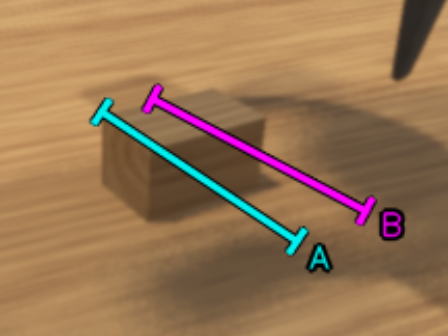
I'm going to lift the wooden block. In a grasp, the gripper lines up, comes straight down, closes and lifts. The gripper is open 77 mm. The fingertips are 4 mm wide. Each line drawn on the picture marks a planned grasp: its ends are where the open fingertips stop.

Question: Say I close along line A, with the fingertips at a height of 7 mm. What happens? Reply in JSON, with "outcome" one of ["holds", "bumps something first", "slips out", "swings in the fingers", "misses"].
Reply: {"outcome": "holds"}
